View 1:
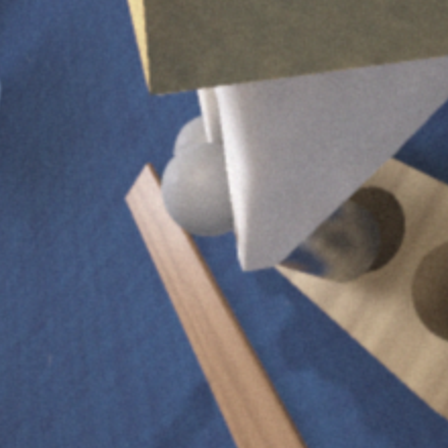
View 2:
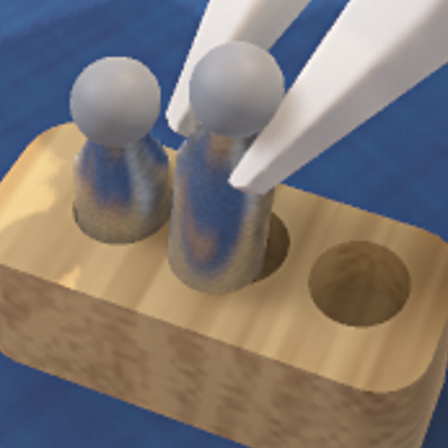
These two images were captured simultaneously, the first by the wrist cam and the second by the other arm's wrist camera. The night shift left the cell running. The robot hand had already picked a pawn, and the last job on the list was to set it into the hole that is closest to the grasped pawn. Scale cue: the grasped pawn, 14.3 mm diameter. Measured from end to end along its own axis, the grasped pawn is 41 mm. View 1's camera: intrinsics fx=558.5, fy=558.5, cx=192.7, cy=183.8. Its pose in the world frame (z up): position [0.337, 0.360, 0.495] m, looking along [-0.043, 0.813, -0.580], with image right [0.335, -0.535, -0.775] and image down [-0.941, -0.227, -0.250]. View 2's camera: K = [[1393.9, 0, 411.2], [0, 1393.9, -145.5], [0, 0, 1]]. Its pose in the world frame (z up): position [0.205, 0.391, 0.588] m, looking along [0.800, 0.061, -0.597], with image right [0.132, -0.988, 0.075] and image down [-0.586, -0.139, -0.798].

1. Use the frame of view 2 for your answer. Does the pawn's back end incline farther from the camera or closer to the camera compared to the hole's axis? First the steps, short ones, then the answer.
If it were straight, the pawn would be seen about 37° from end-on
It's seen about 39° from end-on
Its back end leans 39 - 37 = 2° farther from the camera, so its leading end points closer to the camera
Answer: farther
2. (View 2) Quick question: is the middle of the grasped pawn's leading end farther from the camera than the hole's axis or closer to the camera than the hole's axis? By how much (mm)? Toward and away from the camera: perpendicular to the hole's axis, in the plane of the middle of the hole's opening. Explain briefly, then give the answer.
View 2: leading end at (215, 256), hole at (239, 242)
View 1: leading end at (343, 242), hole at (365, 228)
Let g be the gap along the axis, d the offset away from view 2's camera, and s the offset to the right in view 2
s ≈ -3.5 mm
In view 2 it looks -1.8 mm out along the axis: 0.61 g + 0.79 d + 0.01 s = -1.8
In view 1 it looks 3.6 mm across the axis (down is positive): -0.98 d - 0.22 s = 3.6
Solving: g = 0.8 mm, d = -2.9 mm
Answer: closer, 2.9 mm
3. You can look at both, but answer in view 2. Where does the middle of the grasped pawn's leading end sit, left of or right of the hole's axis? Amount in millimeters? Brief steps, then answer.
Leading end at (215, 256), hole at (239, 242)
Gap along the axis ≈ 0.8 mm
Pushed straight in, it lands at (215, 259)
Its miss has a component of 23.6 px left
Scale that way ≈ 6.73 px/mm
Offset = 23.6 / 6.73 = 3.5 mm
Answer: left, 3.5 mm
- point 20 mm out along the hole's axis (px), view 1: (287, 202)
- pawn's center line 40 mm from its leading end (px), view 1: (178, 177)
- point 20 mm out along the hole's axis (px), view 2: (239, 153)
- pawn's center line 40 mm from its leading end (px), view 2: (240, 59)
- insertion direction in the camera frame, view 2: [-0.07, 0.80, 0.60]
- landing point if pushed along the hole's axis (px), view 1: (346, 243)
